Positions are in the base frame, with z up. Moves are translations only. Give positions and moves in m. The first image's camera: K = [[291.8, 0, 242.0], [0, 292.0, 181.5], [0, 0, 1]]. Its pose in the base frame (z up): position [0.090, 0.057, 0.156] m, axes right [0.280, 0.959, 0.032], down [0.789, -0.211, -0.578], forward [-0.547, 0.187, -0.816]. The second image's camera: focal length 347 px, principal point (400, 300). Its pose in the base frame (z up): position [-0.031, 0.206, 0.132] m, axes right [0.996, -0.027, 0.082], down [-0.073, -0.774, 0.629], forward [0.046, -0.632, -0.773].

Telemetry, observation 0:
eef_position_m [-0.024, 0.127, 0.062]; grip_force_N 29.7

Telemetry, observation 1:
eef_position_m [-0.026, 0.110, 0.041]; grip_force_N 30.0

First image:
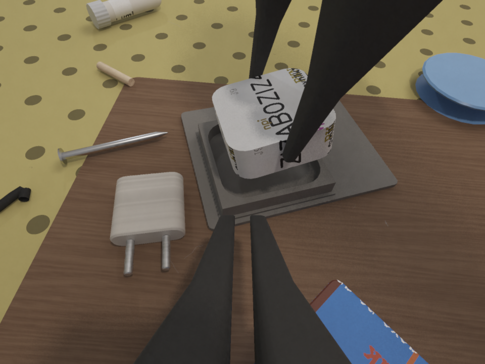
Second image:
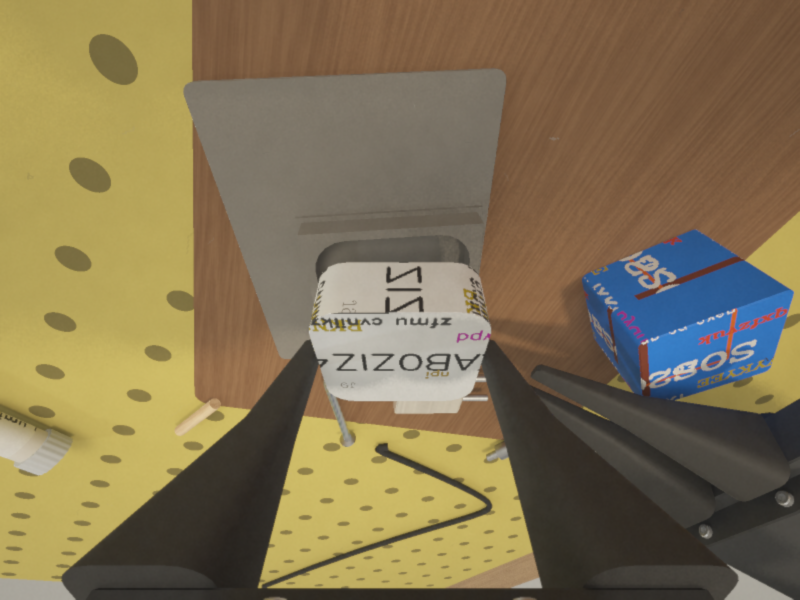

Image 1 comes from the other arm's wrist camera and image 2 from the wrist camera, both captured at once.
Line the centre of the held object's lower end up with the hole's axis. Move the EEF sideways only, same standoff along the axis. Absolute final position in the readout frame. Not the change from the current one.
[-0.027, 0.106, 0.041]
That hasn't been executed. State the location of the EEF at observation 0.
[-0.024, 0.127, 0.062]
